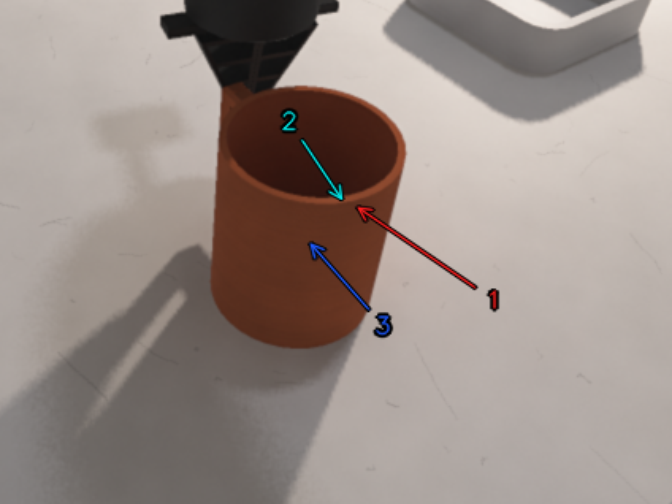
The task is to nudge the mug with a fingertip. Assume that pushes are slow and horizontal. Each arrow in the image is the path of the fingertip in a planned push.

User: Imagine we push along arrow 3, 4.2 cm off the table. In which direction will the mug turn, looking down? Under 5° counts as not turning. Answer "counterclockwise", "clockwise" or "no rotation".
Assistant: no rotation
